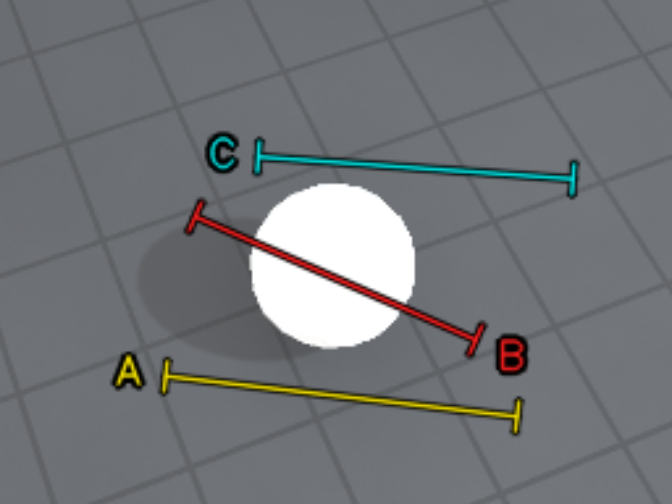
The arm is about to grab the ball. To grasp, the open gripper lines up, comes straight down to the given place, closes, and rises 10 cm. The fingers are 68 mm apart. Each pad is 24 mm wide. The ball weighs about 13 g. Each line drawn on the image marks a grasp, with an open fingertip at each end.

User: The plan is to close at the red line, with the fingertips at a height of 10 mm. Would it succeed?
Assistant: Yes.
